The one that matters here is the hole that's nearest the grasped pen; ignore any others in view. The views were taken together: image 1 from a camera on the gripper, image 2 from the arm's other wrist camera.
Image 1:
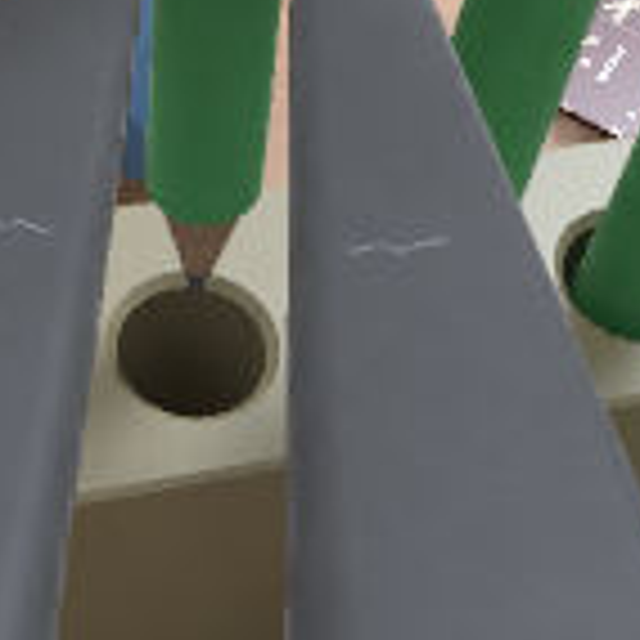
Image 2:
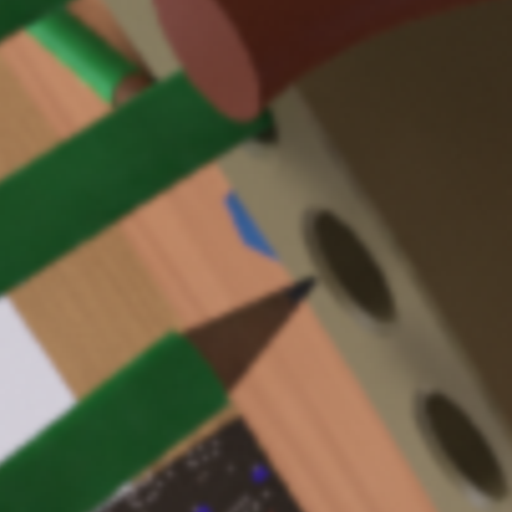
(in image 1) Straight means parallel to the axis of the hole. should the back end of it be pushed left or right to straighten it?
right
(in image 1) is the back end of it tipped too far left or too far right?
left
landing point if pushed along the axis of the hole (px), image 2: (327, 270)
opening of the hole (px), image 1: (193, 344)
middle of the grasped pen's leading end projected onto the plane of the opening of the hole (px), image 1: (194, 299)
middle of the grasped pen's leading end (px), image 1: (196, 288)
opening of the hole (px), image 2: (348, 272)
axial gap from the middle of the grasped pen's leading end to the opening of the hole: 1.7 mm
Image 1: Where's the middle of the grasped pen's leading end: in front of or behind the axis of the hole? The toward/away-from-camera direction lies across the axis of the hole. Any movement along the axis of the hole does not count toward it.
behind
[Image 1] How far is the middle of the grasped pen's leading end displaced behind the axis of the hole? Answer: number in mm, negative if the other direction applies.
4.7
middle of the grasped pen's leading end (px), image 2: (315, 278)
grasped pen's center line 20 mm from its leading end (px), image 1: (206, 147)
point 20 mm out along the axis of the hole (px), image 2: (192, 377)
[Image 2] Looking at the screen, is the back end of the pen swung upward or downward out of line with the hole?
downward
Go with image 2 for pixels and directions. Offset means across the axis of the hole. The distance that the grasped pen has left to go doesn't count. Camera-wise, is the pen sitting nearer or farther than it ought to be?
farther
